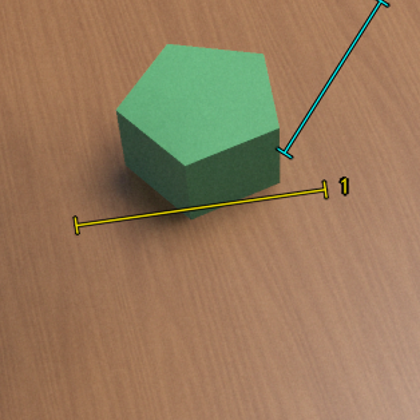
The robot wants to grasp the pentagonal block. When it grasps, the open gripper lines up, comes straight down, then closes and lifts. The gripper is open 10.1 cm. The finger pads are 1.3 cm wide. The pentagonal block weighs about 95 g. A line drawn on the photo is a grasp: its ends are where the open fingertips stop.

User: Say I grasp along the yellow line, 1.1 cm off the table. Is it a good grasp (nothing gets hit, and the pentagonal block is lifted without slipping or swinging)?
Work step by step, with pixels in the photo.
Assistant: Open fingertips: [76, 225] and [325, 189]
Way in: clear.
The fingers overlap it by 2.5 cm from their tips.
They meet a corner or a slope.
That's too steep for friction to hold.
Answer: No.
